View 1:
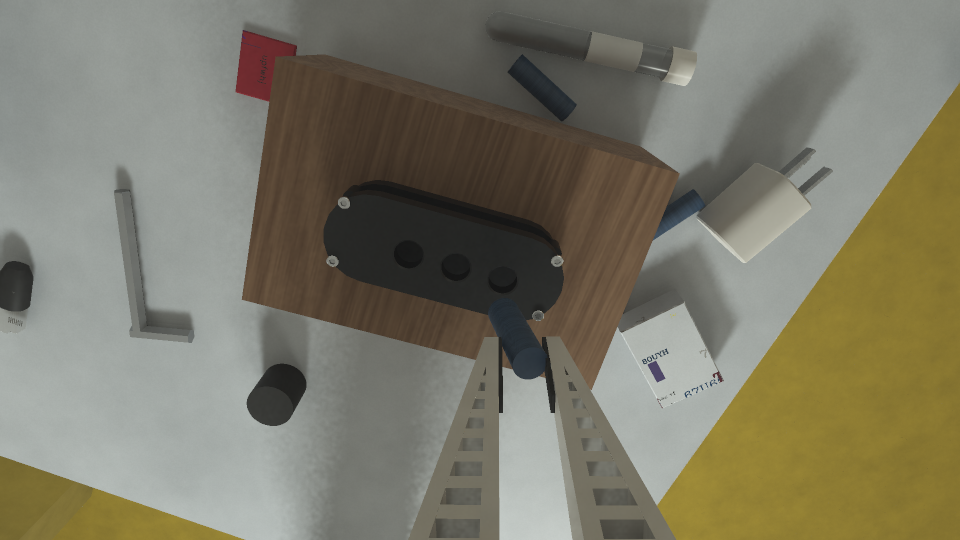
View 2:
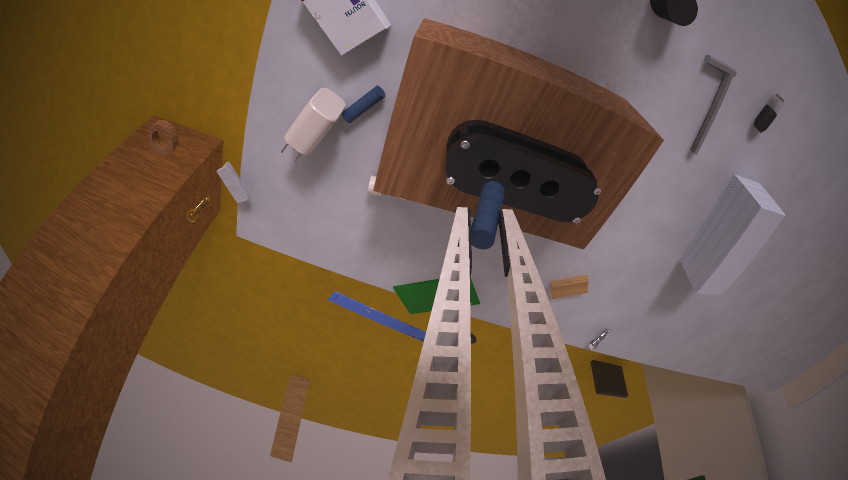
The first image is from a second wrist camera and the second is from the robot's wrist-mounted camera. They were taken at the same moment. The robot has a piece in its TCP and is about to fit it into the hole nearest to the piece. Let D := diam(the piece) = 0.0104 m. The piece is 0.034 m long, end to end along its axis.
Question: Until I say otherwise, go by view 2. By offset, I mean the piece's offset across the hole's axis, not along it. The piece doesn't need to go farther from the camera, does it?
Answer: Yes, it does.

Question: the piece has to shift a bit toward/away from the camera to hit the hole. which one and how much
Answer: away, 2.3 mm

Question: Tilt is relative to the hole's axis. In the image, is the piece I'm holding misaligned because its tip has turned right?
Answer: Yes

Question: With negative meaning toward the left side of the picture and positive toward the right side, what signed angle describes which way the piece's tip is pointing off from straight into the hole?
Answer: +12°

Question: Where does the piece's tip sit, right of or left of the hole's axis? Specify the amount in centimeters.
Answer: right, 0.06 cm

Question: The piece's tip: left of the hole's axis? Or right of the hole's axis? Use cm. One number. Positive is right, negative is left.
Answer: +0.06

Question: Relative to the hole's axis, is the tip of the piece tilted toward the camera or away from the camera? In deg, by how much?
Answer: away, 3°

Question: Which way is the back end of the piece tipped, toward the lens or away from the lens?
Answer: Toward the lens
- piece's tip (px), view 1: (503, 312)
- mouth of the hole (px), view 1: (502, 280)
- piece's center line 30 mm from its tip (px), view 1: (526, 356)
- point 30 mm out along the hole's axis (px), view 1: (503, 316)
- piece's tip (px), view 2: (493, 190)
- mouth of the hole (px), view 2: (489, 169)
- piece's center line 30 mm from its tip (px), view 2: (482, 233)
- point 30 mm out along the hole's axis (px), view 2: (494, 205)
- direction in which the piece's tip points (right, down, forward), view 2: [0.28, -0.67, 0.69]
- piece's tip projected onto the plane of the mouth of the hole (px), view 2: (490, 165)
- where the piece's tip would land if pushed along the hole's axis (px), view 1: (502, 286)

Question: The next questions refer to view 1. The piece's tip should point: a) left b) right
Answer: b

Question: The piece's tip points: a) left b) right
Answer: a
